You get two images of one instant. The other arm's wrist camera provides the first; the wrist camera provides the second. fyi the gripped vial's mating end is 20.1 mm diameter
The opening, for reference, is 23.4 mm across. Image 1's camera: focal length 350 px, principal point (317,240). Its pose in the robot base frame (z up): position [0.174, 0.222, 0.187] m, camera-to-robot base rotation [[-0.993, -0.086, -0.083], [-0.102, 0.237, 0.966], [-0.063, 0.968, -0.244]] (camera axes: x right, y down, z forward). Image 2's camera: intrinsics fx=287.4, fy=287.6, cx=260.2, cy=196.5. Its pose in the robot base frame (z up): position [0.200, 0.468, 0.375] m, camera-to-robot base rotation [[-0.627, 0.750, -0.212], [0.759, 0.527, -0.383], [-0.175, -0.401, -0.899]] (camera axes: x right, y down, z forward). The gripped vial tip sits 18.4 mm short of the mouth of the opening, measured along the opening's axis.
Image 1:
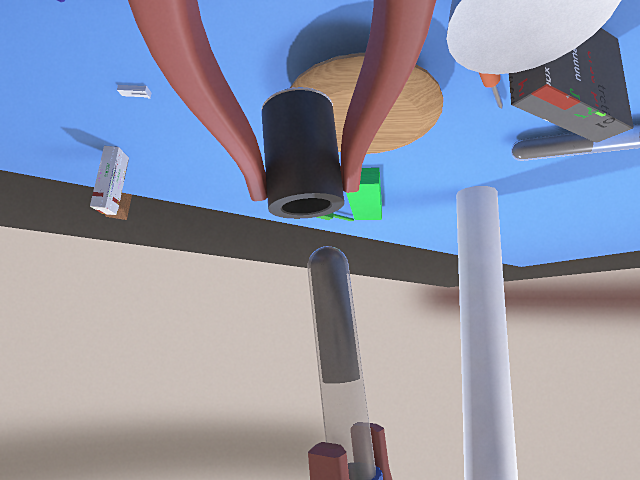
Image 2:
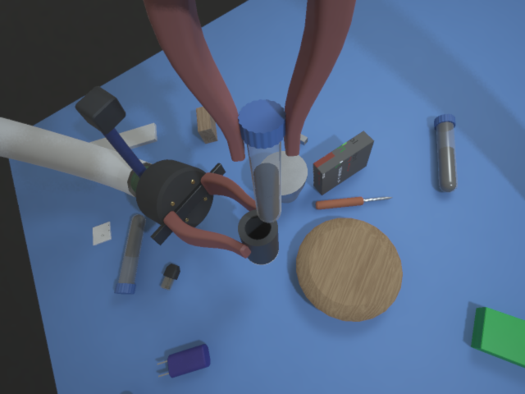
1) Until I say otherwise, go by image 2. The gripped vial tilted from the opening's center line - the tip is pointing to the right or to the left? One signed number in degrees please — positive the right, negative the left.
-1

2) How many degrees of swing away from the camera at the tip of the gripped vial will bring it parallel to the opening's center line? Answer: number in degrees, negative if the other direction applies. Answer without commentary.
0

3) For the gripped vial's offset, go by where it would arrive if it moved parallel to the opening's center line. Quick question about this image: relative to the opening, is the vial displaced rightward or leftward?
It's displaced rightward.

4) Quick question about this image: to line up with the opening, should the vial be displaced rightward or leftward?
It should be displaced leftward.
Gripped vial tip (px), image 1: (325,247)
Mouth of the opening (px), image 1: (306,207)
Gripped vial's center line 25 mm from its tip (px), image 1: (331,298)
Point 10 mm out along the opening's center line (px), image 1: (308,227)
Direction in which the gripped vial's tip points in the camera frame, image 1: [-0.11, -0.97, 0.22]
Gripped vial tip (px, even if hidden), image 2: (269,216)
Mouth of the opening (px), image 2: (257,227)
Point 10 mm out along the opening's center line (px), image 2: (256,222)
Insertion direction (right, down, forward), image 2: [0.07, 0.52, 0.85]
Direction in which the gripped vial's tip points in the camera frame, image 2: [0.06, 0.52, 0.85]
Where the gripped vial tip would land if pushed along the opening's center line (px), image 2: (270,225)
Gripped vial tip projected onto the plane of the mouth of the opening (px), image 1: (321,211)
